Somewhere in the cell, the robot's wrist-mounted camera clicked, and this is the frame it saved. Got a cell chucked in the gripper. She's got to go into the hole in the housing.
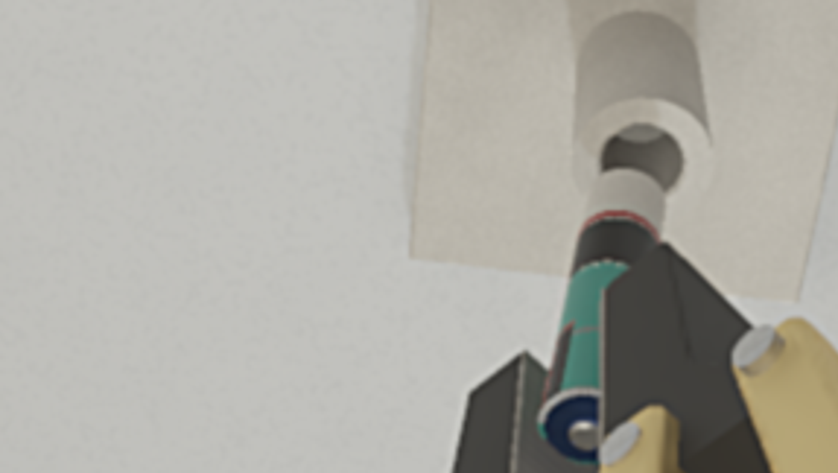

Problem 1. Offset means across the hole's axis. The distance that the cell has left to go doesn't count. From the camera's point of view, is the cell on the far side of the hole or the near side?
The far side
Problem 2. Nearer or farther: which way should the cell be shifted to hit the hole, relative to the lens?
Nearer
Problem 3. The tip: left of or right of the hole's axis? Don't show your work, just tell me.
left
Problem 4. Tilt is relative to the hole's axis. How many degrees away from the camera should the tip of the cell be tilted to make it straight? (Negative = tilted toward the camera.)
5°
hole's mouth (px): [642, 163]
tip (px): [625, 202]
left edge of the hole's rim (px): [600, 165]
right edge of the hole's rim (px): [684, 162]
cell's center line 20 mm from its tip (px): [610, 294]
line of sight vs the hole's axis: 26°
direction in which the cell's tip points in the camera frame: [0.14, -0.52, 0.85]
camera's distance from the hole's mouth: 19.8 cm
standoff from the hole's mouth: 5.9 mm
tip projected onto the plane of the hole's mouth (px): [625, 181]
